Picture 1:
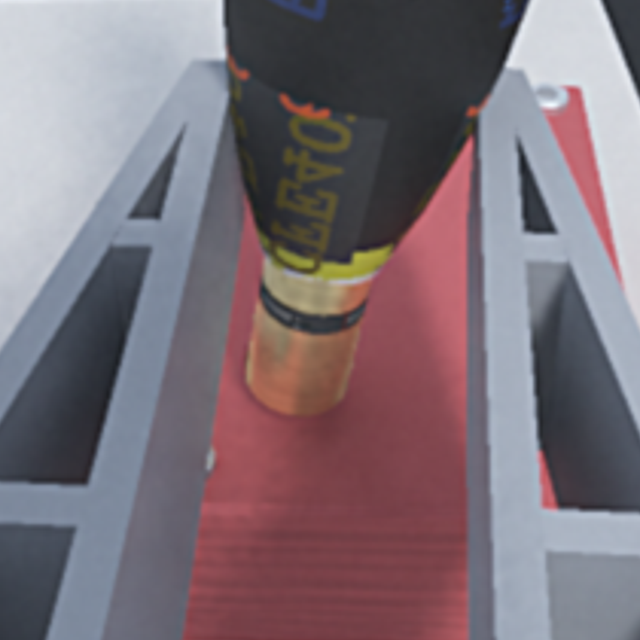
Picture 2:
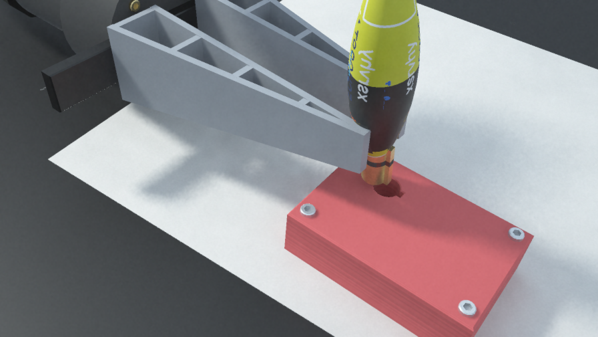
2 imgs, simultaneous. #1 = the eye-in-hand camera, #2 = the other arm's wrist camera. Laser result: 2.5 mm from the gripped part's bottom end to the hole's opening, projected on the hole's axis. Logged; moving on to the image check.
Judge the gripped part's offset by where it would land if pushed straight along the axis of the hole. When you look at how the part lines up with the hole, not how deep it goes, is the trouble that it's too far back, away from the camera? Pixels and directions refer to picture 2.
Yes
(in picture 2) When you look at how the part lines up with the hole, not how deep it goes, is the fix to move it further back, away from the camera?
No
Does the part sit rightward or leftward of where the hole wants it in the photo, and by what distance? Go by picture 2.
Leftward, 5.7 mm
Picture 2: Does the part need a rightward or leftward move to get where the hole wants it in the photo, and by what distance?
Rightward, 5.7 mm
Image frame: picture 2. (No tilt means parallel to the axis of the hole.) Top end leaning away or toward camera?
toward
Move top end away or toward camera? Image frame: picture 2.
away
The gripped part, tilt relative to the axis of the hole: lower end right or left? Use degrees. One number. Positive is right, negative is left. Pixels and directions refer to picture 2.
+5
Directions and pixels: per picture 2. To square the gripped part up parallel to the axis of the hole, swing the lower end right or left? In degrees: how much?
Left, 5°
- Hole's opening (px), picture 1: (295,358)
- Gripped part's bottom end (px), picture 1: (295,380)
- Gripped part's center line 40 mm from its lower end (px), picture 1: (362,49)
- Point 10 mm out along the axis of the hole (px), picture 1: (293,286)
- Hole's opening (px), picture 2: (386,186)
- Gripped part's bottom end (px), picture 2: (374,175)
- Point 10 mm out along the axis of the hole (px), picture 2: (391,168)
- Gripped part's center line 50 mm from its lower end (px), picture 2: (382,82)
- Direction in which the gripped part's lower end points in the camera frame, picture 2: [0.05, 0.62, 0.78]
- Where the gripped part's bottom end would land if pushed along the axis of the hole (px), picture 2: (373,179)
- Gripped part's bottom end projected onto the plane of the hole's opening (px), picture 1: (296,397)
